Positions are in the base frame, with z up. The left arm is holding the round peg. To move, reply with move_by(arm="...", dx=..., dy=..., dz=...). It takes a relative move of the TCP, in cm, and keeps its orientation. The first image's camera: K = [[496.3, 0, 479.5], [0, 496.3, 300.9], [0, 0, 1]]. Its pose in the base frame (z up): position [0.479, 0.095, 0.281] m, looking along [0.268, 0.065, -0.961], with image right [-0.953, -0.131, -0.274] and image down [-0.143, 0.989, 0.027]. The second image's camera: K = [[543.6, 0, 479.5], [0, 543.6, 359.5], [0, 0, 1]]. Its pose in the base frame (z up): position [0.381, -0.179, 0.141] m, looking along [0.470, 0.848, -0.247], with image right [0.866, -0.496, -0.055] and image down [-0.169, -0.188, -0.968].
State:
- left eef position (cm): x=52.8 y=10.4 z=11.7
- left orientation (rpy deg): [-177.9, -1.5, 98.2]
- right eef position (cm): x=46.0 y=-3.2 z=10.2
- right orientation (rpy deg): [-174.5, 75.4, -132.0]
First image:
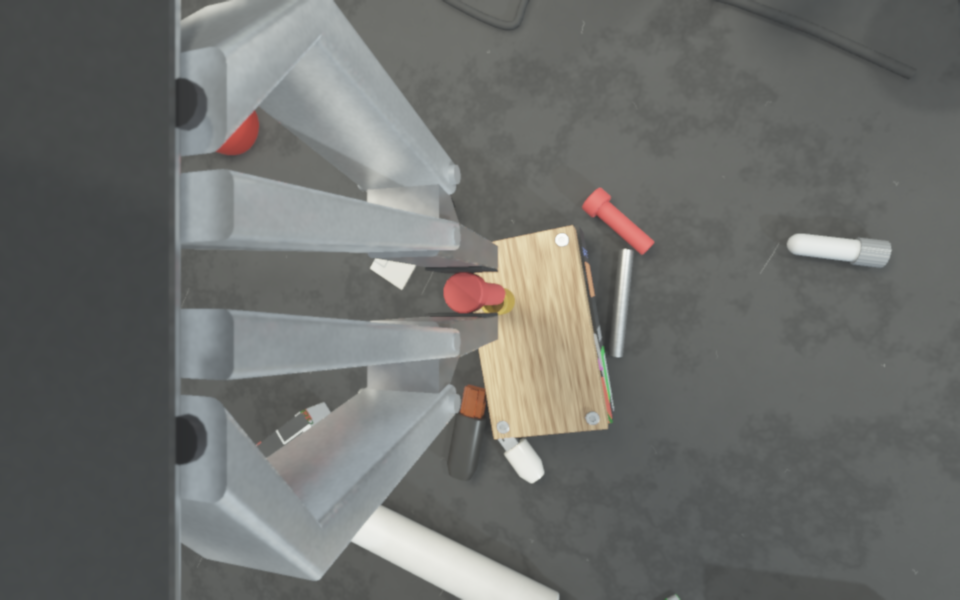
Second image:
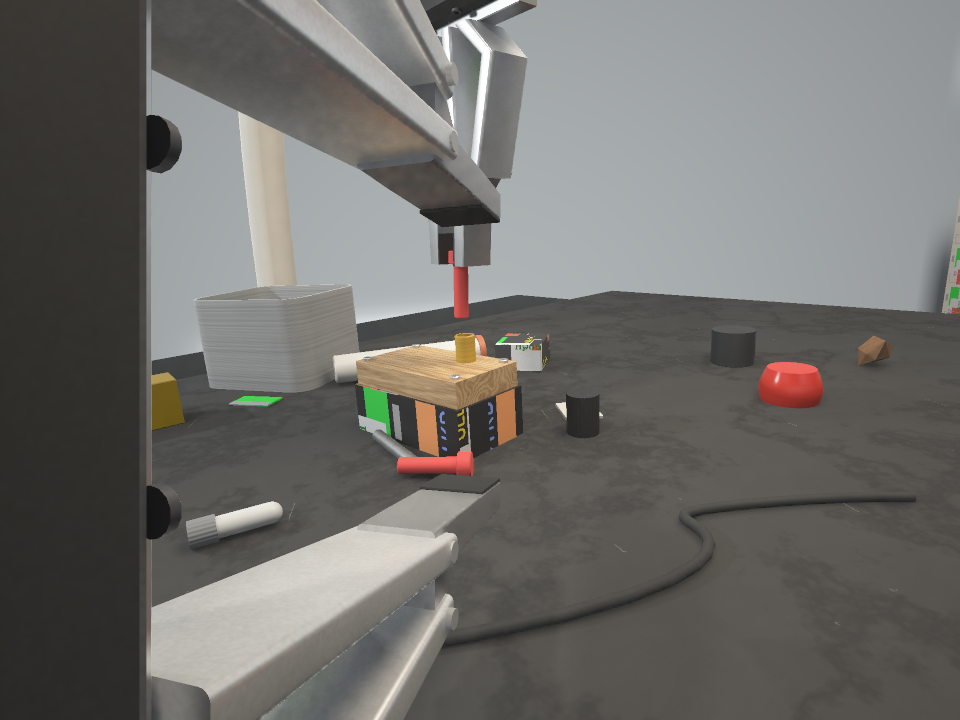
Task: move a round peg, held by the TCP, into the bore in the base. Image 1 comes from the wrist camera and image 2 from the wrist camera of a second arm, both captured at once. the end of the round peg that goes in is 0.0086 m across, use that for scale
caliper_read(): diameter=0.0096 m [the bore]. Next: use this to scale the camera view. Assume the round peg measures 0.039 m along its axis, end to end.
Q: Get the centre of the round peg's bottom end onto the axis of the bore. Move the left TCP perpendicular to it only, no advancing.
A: move_by(arm="left", dx=0.3, dy=0.4, dz=0.0)

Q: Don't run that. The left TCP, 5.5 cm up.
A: move_by(arm="left", dx=0.0, dy=0.0, dz=5.5)

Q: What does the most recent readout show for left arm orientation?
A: [-177.9, -1.5, 98.2]
